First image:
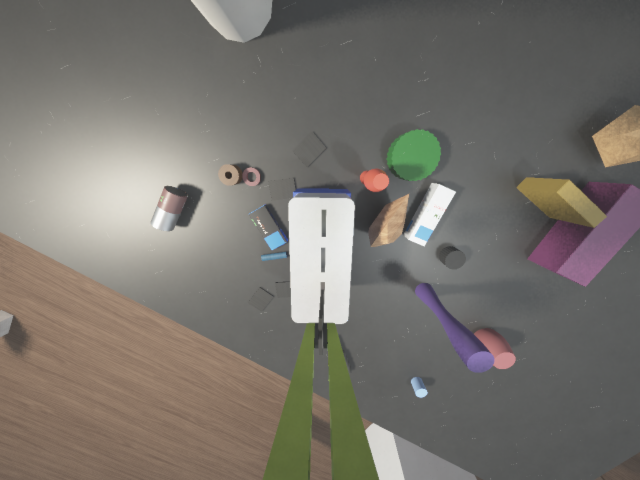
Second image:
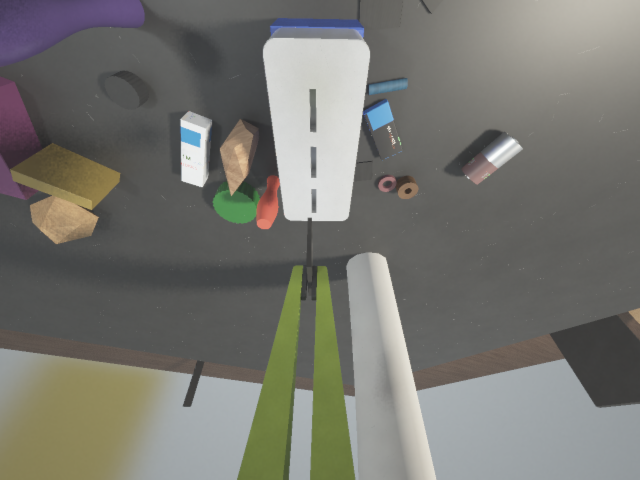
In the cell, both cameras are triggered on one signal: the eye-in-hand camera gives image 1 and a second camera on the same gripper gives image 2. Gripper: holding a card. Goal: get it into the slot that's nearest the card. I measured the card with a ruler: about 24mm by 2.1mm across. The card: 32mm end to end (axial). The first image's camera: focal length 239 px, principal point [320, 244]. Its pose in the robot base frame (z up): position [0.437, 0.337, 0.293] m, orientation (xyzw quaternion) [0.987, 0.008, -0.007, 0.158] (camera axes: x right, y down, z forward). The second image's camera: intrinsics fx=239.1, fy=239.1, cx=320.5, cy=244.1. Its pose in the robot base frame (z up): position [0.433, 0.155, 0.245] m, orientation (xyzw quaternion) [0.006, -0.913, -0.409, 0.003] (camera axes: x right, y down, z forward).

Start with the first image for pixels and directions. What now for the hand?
Shift the card 1.5 mm nearer to the camera. Then push it straight in.
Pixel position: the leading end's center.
[322, 305]
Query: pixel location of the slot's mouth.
[323, 260]
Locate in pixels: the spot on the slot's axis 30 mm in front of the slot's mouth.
[322, 273]
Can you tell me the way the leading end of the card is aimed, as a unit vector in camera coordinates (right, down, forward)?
[0.03, -0.31, 0.95]
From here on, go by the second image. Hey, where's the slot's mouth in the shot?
[313, 163]
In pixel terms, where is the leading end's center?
[310, 233]
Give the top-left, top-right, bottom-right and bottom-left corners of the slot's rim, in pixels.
[310, 146], [316, 146], [316, 178], [310, 178]
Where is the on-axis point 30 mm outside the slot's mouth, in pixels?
[312, 186]
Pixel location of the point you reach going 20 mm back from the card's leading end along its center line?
[310, 262]
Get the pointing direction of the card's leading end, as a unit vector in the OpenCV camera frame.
[-0.02, -0.75, 0.66]
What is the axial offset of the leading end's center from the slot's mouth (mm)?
76.8
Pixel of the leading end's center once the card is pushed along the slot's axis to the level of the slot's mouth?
[313, 161]
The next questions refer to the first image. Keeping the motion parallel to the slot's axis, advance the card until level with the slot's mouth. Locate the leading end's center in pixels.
[323, 261]
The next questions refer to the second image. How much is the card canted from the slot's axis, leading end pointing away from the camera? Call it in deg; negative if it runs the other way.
0
